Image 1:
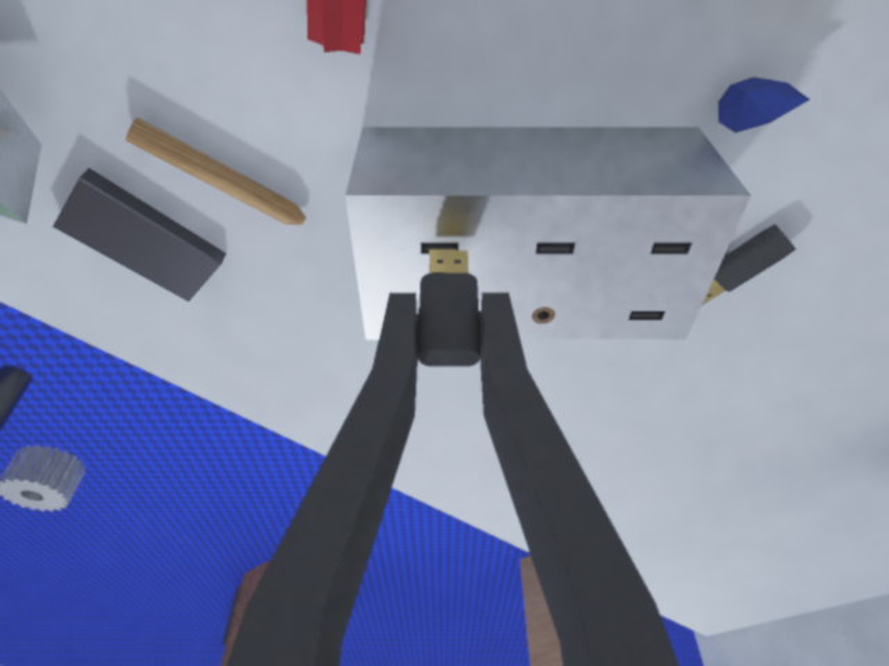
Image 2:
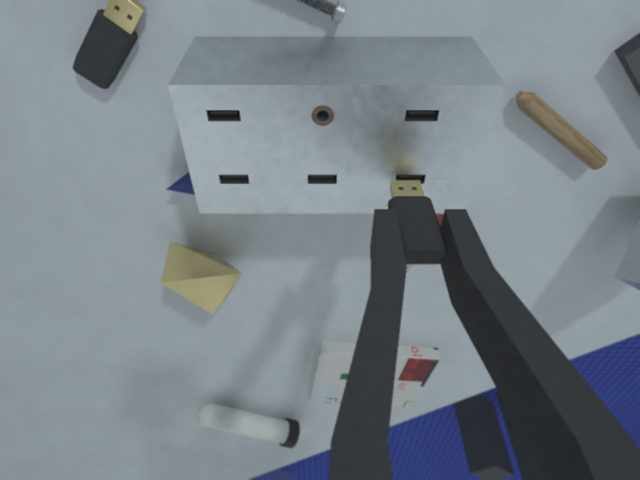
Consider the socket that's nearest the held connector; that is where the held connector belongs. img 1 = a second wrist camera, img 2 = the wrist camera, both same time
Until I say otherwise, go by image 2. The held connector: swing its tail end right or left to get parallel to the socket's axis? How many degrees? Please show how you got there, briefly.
Tip at (404, 184)
30 mm back along its center line: (417, 233)
If it were straight, that would be at (416, 236)
The difference has a component of 1.4 px right
At about 2.86 px/mm, that's 1.4 / 2.86 = 0.5 mm
Its tail end leans asin(0.5 / 30) = 1° that way, so its tip points left
Answer: 1° left
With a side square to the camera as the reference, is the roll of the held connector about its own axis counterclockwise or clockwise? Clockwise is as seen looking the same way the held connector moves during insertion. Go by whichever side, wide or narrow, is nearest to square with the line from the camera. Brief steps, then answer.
Across its tip, its midline runs from (390, 184) to (419, 184)
Square to the camera, that would run from (390, 188) to (419, 180)
So it's rolled about 19° clockwise
Answer: clockwise
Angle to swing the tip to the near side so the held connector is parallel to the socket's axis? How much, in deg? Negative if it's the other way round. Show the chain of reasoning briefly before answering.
Tip at (404, 184)
30 mm back along its center line: (417, 233)
If it were straight, that would be at (416, 236)
The difference has a component of 2.1 px to the near side
At about 1.96 px/mm, that's 2.1 / 1.96 = 1.1 mm
Its tail end leans asin(1.1 / 30) = 2° that way, so its tip points to the far side
Answer: 2
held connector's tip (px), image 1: (448, 255)
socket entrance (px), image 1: (439, 248)
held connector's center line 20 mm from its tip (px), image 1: (448, 299)
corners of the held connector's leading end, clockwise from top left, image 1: (429, 249), (468, 249), (467, 260), (429, 260)
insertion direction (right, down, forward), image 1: [0.00, -0.71, 0.71]
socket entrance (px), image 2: (410, 179)
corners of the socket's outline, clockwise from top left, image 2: (396, 174), (426, 174), (424, 183), (394, 183)
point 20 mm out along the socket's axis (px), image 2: (418, 210)
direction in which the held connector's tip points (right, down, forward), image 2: [0.00, -0.66, 0.75]
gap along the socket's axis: 3.7 mm
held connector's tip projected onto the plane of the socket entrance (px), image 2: (403, 179)
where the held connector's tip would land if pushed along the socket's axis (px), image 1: (448, 248)
